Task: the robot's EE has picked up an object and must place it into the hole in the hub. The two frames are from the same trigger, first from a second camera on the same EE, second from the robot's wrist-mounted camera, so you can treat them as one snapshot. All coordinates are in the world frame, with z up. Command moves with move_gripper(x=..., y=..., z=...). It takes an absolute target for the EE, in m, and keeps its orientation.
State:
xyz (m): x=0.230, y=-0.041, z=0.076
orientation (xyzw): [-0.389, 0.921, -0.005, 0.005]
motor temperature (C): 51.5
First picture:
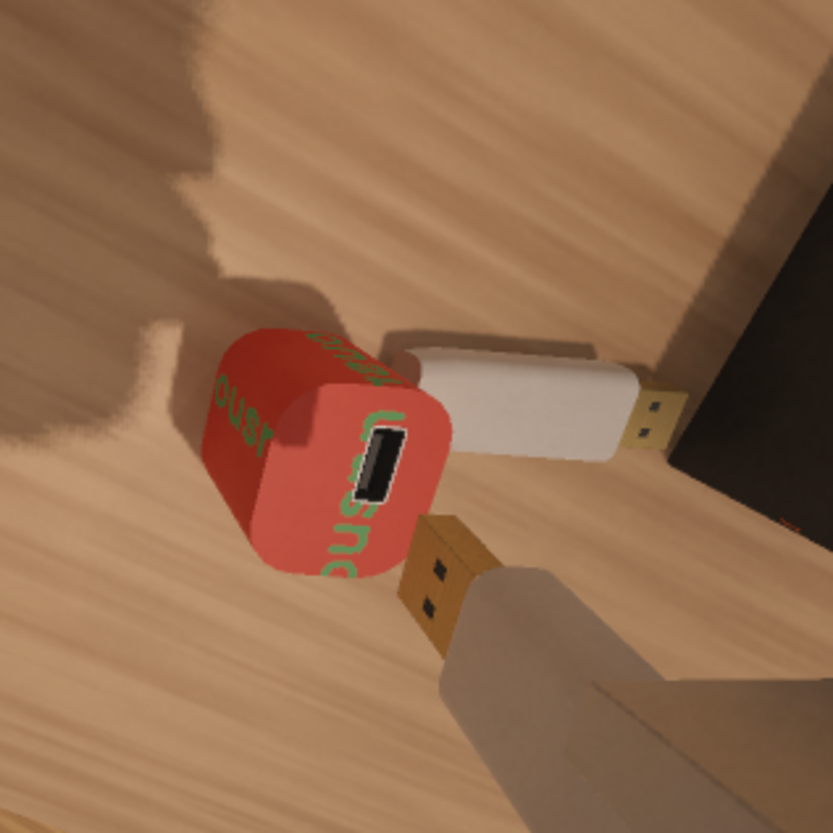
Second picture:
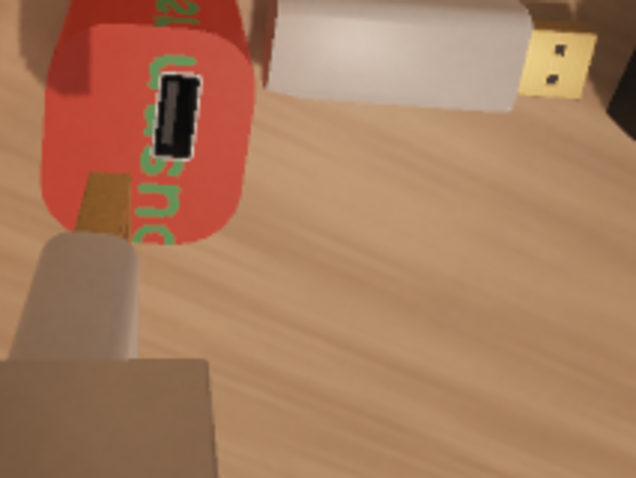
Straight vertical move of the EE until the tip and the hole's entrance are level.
move_gripper(x=0.230, y=-0.041, z=0.055)
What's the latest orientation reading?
[-0.389, 0.921, -0.005, 0.005]
